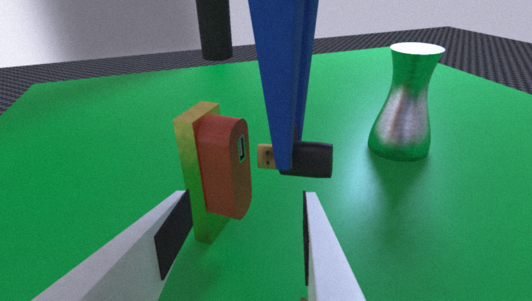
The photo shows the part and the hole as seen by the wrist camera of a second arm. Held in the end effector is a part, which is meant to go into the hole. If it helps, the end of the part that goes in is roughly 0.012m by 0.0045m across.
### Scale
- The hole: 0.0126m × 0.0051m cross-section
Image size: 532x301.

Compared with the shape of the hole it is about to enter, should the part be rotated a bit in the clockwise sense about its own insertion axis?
No
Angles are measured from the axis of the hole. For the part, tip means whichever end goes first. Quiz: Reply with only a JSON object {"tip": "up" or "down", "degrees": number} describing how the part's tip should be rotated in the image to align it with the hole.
{"tip": "up", "degrees": 6}
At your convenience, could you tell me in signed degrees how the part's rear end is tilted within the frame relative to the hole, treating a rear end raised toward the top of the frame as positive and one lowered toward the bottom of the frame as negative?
+6°
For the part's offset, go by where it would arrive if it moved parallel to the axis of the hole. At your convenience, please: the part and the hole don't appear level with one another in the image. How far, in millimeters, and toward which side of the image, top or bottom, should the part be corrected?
Toward the top, 2 mm
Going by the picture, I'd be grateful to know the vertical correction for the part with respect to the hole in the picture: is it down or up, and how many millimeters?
Up, 2 mm
